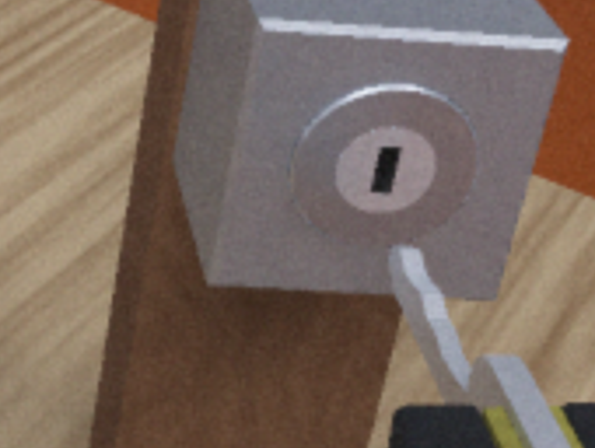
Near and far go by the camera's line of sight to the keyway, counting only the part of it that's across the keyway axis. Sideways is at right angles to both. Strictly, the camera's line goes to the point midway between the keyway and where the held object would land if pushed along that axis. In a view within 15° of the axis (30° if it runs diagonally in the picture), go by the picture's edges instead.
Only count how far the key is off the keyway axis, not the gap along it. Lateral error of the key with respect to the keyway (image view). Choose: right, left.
Left
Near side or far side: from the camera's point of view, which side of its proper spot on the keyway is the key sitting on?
Far side
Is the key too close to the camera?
No.
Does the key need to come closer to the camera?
Yes.
